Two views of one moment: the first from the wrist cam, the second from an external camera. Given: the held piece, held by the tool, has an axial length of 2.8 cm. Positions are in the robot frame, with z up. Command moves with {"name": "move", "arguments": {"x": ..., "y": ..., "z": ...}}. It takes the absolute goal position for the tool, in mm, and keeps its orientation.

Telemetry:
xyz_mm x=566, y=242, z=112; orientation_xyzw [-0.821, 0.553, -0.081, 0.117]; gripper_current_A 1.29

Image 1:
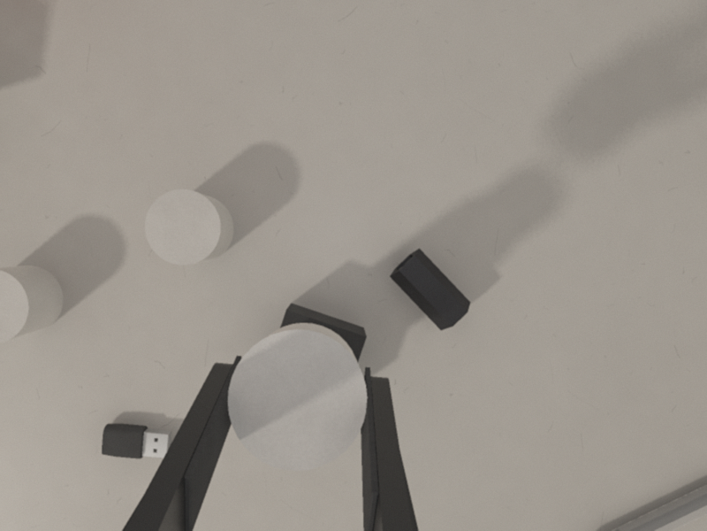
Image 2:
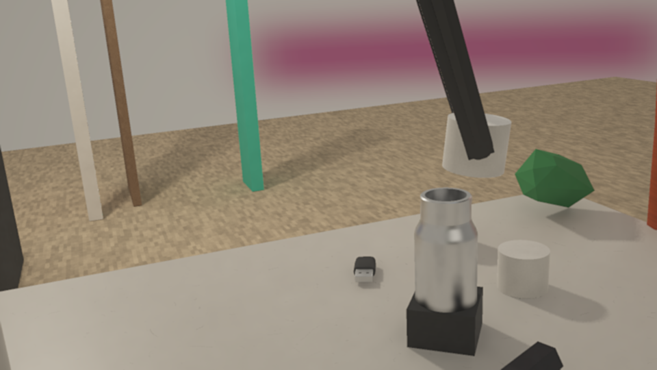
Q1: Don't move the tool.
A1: {"name": "move", "arguments": {"x": 566, "y": 242, "z": 112}}
